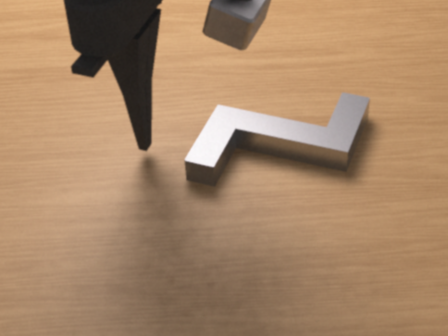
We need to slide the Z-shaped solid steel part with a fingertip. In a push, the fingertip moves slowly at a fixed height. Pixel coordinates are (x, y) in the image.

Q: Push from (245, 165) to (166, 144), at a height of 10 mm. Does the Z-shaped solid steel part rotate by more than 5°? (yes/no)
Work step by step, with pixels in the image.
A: In the image, it goes mostly left.
The center of mass is at (280, 137).
The push's line passes below the center of mass.
Pushing left, below the center of mass, turns it clockwise.
Answer: yes
